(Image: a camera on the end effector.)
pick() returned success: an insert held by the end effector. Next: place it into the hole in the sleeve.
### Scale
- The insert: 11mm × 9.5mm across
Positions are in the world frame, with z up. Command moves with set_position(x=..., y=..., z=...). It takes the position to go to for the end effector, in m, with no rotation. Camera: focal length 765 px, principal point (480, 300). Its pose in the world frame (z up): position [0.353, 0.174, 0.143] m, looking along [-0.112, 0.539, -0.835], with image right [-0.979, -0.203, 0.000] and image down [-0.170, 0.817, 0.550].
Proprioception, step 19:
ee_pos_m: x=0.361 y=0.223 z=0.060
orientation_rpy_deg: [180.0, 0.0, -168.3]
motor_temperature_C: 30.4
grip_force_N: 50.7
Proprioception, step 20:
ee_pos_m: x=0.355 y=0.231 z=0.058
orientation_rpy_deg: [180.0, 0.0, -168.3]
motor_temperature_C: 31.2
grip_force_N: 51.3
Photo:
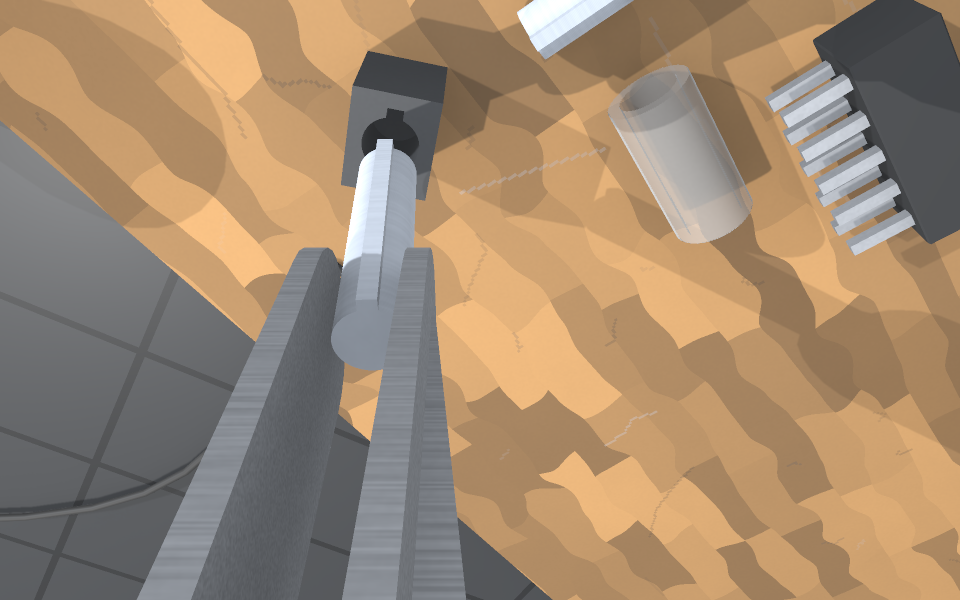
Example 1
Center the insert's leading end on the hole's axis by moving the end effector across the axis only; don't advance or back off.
set_position(x=0.356, y=0.229, z=0.058)
